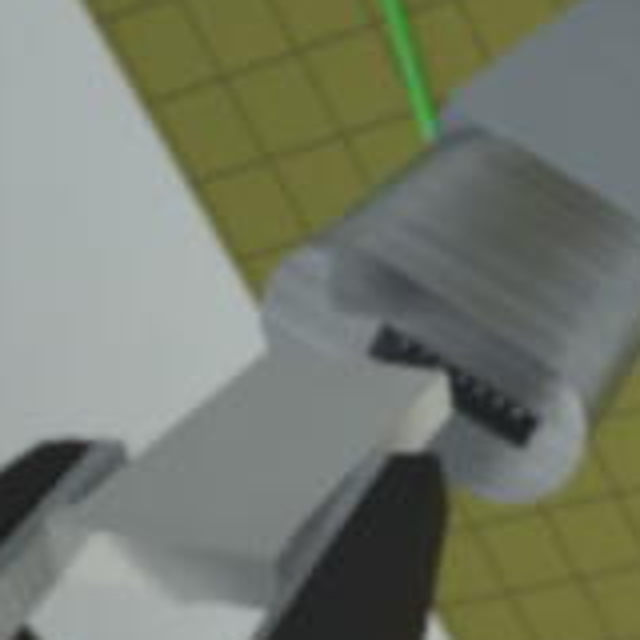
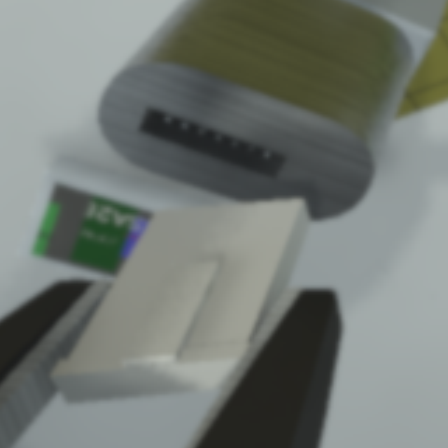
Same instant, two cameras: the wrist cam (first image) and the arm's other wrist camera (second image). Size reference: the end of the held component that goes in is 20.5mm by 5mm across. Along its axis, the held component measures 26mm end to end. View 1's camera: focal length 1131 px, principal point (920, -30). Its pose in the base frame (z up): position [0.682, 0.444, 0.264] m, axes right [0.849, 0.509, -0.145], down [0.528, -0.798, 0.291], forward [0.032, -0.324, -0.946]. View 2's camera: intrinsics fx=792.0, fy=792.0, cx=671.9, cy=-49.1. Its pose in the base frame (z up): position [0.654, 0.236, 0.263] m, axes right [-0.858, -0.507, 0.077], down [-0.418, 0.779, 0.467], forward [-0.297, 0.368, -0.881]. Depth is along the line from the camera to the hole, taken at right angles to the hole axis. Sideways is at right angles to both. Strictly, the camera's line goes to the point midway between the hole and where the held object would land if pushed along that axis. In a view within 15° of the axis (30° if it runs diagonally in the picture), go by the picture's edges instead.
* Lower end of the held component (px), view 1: (361, 379)
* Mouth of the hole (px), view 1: (453, 386)
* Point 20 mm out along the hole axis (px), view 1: (342, 519)
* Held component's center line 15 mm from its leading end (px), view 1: (256, 478)
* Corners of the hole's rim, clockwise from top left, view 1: (383, 321), (542, 420), (522, 450), (366, 353)
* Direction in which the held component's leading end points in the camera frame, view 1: [0.18, -0.27, 0.95]
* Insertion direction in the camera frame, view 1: [0.15, -0.29, 0.95]
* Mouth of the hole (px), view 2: (214, 144)
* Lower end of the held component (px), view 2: (235, 214)
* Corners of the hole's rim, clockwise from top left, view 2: (147, 106), (287, 156), (276, 179), (137, 131)
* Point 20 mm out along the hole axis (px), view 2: (147, 248)
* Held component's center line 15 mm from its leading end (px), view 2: (194, 302)
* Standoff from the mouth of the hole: 8.3 mm
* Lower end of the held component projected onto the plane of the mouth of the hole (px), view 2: (257, 174)
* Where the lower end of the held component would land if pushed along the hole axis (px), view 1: (406, 332)

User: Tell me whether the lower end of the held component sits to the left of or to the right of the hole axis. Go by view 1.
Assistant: Left

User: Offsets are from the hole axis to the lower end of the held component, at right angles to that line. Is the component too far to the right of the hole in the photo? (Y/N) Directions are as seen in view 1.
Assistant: N

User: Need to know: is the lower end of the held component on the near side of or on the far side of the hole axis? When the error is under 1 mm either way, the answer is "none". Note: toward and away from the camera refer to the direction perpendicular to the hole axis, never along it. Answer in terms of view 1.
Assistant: Near side

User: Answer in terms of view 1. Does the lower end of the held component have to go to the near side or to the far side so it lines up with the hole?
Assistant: Far side

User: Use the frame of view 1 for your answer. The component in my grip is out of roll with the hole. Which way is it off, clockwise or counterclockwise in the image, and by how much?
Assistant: Counterclockwise, by 32°.

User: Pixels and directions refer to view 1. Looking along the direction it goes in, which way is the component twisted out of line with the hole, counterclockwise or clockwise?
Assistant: It's twisted 32° counterclockwise out of line.

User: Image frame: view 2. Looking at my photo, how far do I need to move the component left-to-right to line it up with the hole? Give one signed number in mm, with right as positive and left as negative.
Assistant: -7.8 mm

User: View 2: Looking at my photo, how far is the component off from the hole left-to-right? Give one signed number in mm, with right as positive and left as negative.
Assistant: +7.8 mm
